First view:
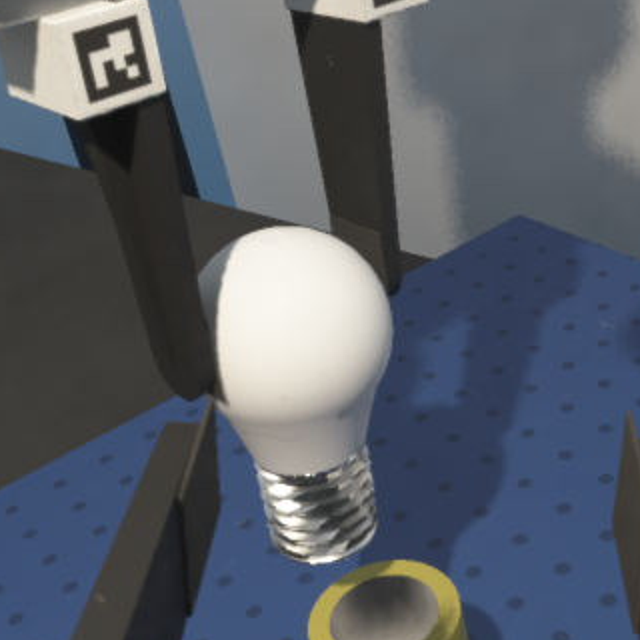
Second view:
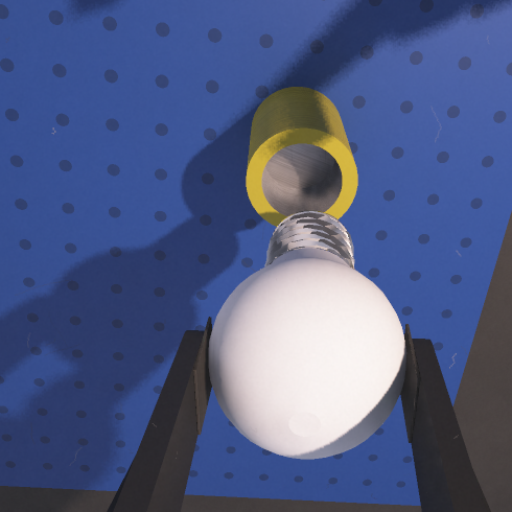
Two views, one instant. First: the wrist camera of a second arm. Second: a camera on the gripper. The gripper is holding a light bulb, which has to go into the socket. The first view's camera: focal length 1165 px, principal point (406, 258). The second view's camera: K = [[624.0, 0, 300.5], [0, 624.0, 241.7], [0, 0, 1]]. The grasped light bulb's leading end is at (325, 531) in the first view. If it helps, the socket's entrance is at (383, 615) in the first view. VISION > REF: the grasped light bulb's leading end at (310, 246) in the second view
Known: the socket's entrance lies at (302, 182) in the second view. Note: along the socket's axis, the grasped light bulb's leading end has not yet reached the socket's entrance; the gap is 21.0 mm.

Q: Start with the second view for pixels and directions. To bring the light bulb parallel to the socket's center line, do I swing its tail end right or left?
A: Right
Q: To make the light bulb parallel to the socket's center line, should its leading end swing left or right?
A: Left
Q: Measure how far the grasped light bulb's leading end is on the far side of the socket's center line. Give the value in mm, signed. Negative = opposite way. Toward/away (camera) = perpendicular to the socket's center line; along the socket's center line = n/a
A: +12.7
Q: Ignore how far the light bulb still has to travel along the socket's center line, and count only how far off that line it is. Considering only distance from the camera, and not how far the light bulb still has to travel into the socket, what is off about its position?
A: It is too far from the camera
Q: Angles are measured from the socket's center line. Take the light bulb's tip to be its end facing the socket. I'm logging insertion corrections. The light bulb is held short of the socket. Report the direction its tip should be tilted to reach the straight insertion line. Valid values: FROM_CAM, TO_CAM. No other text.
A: TO_CAM
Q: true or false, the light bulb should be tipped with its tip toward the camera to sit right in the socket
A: true
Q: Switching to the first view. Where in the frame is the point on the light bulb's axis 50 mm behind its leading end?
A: (291, 348)
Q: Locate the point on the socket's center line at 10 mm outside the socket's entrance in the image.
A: (375, 583)
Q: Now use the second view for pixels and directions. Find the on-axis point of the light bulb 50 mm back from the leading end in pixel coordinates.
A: (307, 343)
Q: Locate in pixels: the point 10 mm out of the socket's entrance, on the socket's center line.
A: (303, 194)
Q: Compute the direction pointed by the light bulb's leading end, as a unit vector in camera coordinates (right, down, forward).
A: [0.03, -0.45, 0.89]
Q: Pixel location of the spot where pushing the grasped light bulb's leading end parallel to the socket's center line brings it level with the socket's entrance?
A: (307, 216)
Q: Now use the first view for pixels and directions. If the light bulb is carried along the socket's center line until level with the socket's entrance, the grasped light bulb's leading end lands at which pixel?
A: (343, 596)
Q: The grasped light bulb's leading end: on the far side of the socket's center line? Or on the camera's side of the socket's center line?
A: Far side
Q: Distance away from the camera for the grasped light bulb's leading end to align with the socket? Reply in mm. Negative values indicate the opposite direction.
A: -9.8
